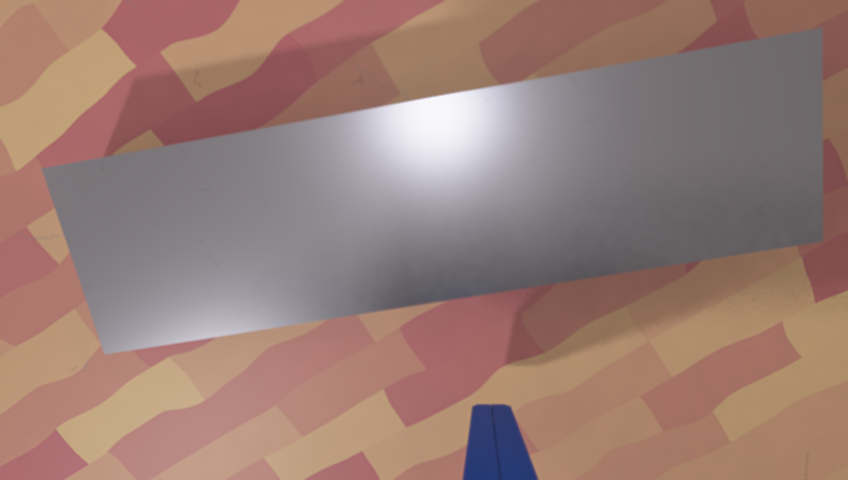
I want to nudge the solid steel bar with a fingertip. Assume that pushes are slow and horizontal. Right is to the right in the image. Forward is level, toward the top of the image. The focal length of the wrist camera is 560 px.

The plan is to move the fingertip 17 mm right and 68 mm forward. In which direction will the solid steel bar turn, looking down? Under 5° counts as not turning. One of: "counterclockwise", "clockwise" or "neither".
counterclockwise
